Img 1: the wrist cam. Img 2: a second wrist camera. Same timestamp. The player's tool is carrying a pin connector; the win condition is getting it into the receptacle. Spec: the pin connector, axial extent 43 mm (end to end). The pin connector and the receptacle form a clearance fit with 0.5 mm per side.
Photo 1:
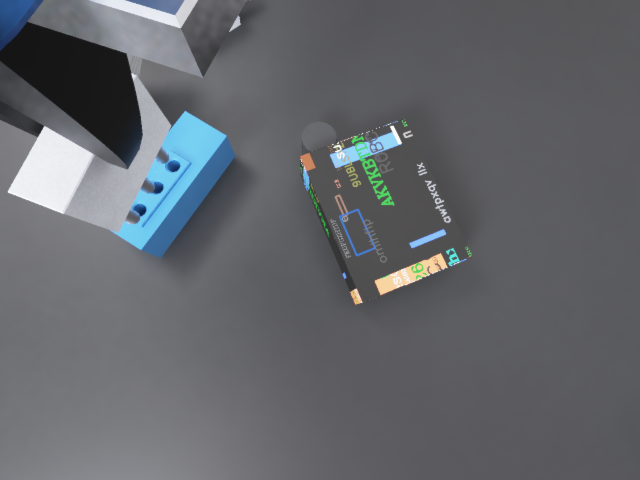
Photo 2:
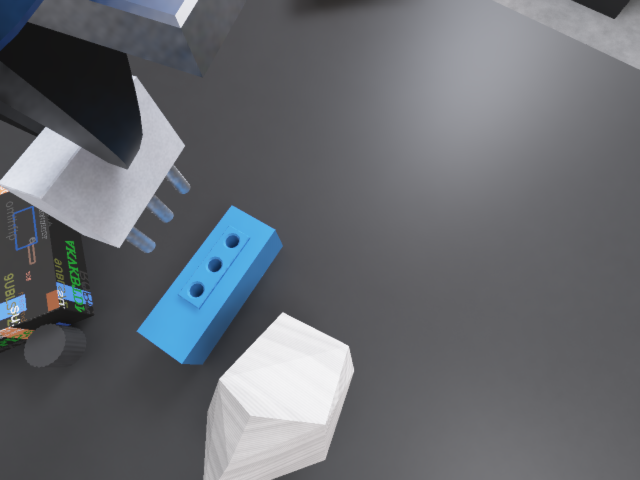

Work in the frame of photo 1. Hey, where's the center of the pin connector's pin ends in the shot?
(148, 187)
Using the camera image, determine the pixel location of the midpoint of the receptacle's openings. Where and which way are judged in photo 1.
(156, 187)
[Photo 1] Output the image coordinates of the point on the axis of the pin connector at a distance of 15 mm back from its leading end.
(129, 172)
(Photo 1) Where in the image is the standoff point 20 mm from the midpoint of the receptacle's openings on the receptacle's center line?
(133, 167)
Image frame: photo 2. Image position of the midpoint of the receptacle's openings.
(214, 264)
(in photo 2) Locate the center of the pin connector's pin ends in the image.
(167, 216)
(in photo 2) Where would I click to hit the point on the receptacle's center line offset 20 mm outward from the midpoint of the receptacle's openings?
(194, 248)
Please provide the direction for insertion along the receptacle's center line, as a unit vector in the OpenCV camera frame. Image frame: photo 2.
[0.06, 0.34, 0.94]
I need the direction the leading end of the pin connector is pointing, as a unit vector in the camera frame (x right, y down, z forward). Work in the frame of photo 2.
[0.11, 0.40, 0.91]
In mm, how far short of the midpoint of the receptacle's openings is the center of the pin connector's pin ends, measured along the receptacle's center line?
25 mm
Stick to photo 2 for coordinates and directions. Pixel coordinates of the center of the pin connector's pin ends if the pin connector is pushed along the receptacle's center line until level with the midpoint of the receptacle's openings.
(196, 242)
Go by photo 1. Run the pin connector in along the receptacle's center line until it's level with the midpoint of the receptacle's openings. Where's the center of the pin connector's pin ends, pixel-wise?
(174, 209)
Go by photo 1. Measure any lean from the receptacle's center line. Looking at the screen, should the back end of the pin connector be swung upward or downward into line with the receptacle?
upward
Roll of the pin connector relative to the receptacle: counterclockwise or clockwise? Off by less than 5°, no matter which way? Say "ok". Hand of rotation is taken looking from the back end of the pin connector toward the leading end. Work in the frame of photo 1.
Counterclockwise
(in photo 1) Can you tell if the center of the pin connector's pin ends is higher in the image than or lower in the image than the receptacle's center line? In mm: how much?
Lower, 10 mm
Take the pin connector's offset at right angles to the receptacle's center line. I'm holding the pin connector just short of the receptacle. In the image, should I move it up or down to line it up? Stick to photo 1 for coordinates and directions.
up
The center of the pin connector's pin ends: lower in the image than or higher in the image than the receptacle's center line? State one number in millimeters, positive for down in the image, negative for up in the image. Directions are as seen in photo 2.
-10
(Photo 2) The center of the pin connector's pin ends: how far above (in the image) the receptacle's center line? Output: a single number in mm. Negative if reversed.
10
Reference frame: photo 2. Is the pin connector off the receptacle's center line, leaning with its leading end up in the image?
No
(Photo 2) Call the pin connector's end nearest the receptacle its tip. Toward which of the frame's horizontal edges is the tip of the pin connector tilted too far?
Toward the bottom edge
